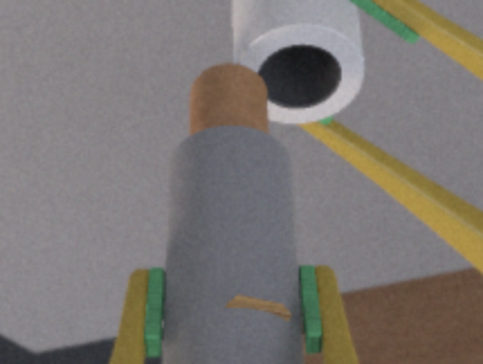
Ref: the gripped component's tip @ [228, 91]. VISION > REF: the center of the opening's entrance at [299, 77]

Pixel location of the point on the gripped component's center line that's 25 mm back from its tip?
[230, 194]

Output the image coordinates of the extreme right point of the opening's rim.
[339, 75]

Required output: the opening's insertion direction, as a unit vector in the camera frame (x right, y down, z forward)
[-0.01, -0.84, 0.55]

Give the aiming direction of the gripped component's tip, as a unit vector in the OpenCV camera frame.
[-0.01, -0.84, 0.55]

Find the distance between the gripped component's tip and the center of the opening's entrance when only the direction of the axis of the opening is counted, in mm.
1.1

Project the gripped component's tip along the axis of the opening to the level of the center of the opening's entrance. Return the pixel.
[228, 87]

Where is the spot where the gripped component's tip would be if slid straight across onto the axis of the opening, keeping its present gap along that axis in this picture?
[299, 82]

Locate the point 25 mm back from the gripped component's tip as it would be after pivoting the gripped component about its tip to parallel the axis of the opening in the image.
[230, 194]

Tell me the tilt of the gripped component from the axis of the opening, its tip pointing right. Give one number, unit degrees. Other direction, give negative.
0
